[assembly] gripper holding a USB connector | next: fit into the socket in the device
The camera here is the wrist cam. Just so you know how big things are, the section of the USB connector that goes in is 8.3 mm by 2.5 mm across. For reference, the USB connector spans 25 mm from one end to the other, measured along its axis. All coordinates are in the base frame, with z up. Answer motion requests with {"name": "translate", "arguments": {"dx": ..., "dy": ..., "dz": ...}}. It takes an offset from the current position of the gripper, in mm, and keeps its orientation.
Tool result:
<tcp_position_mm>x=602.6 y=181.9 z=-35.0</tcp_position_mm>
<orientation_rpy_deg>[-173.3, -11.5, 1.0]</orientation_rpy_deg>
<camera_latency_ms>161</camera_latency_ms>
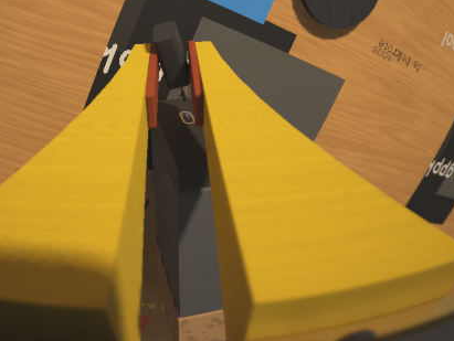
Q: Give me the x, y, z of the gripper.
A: x=602.6 y=181.9 z=-35.0
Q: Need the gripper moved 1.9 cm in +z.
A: {"name": "translate", "arguments": {"dx": 0.0, "dy": 0.0, "dz": 19.0}}
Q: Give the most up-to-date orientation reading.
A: [-173.3, -11.5, 1.0]
